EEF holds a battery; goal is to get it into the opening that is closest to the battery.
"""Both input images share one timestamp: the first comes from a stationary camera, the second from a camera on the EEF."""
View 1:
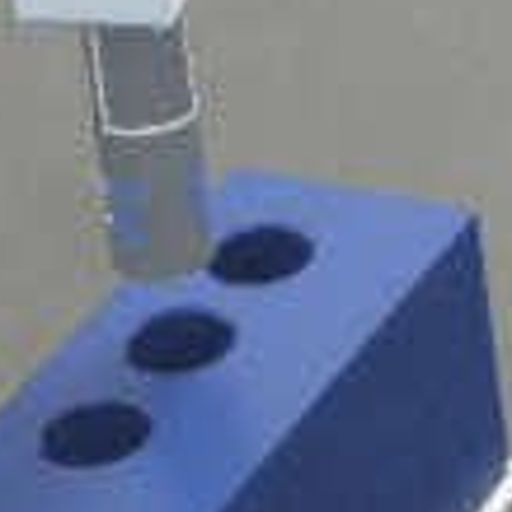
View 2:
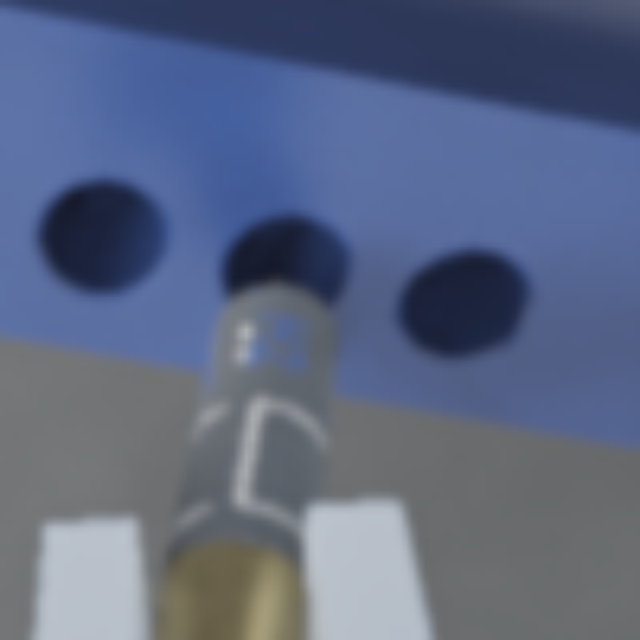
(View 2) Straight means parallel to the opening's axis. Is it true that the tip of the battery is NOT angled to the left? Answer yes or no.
yes

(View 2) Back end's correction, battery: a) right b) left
a

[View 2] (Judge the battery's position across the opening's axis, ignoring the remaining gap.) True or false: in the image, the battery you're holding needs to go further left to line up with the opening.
False

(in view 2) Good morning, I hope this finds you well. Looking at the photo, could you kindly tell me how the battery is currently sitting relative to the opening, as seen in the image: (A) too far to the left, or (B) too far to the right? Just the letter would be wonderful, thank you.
A
